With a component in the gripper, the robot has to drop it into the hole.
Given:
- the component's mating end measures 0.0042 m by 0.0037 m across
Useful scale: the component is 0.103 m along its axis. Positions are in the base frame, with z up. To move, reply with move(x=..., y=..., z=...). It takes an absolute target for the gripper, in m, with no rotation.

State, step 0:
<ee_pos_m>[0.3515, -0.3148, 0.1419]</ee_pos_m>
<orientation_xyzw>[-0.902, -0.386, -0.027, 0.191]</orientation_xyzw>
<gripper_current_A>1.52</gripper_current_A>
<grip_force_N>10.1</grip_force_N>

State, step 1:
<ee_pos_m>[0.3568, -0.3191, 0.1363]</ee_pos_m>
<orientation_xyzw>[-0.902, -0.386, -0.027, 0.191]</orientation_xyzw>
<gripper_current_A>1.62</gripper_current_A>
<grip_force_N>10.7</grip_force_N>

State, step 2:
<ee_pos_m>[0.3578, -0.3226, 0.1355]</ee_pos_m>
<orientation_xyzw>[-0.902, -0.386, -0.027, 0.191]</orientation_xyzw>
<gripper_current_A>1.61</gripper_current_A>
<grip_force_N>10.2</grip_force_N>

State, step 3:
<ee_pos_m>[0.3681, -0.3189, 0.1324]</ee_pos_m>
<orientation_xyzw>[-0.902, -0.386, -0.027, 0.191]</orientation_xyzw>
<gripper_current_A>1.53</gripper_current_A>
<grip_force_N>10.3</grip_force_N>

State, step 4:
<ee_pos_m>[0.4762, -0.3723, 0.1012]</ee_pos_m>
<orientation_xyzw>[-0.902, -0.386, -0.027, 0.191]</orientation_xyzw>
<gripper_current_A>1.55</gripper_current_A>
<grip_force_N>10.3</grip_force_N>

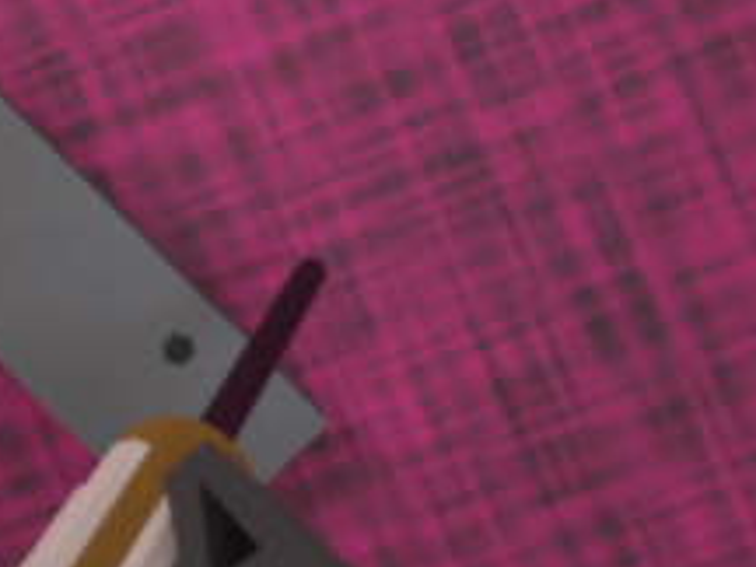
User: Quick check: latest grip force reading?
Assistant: 10.3 N
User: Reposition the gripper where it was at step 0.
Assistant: move(x=0.3515, y=-0.3148, z=0.1419)
